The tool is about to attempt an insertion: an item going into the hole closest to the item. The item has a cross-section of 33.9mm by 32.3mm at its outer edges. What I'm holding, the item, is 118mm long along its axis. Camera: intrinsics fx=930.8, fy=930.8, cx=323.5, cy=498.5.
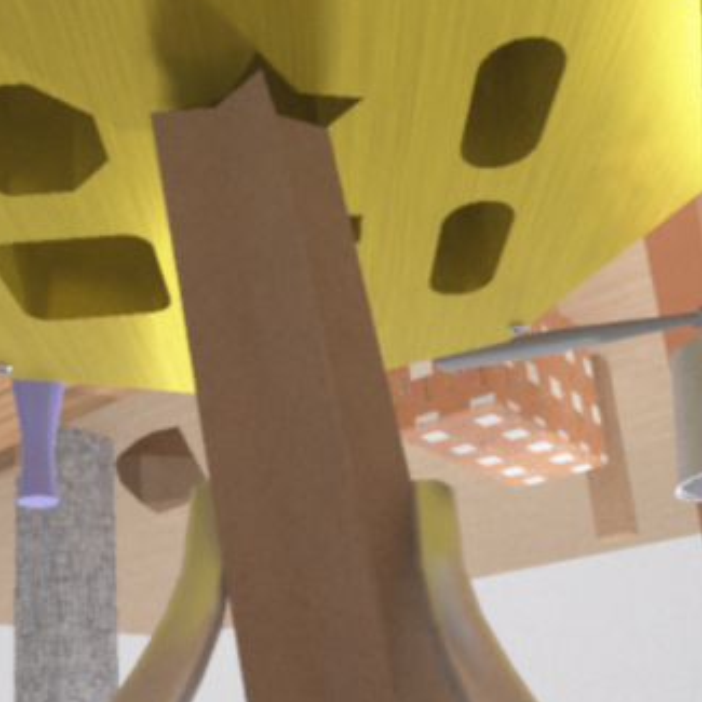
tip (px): [234, 142]
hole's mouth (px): [264, 126]
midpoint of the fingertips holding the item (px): [323, 485]
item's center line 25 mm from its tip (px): [257, 255]
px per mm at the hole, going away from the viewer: 3.4
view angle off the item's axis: 50 deg
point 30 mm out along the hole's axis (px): [275, 266]
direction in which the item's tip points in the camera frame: [-0.19, -0.93, 0.31]
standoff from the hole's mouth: 5.2 mm
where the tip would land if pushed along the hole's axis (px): [233, 118]
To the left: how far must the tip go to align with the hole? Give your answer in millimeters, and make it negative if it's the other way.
-5.9
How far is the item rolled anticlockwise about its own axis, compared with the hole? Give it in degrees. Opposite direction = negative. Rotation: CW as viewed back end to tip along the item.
-20
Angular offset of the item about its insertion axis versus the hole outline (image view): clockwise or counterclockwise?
clockwise
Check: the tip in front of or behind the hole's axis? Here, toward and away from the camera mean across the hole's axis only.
in front
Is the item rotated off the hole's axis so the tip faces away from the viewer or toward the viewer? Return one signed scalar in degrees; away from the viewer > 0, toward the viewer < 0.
3
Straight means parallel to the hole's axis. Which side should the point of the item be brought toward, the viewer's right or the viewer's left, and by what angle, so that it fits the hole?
The viewer's right, 6°
